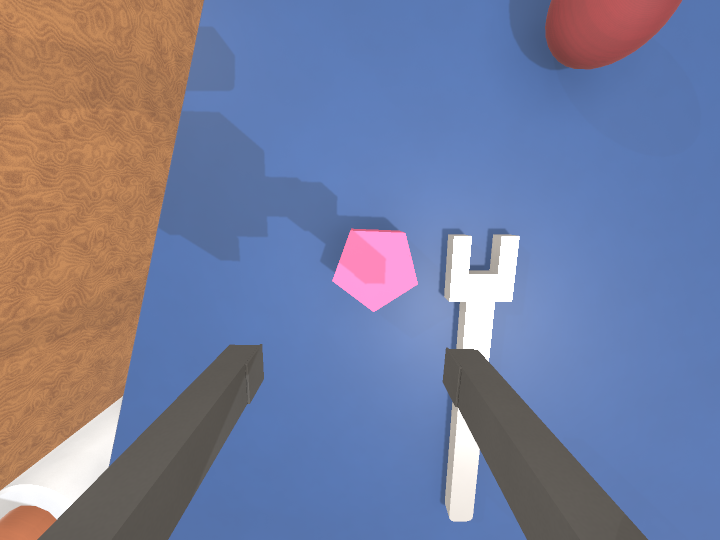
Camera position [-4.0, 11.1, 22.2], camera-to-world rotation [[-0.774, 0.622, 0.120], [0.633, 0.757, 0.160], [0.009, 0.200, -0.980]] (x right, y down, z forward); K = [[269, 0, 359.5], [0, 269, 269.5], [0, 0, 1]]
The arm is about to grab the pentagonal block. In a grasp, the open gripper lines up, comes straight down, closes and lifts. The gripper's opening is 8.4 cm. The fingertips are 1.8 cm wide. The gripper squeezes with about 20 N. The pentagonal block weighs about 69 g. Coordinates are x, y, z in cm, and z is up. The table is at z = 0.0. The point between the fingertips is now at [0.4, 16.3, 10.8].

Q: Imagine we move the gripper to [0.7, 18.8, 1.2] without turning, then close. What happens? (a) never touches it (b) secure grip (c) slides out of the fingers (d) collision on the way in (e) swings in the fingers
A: a

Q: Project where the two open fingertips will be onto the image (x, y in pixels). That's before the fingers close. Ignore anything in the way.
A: [321, 323] and [422, 325]

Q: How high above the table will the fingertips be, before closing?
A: 1.2 cm
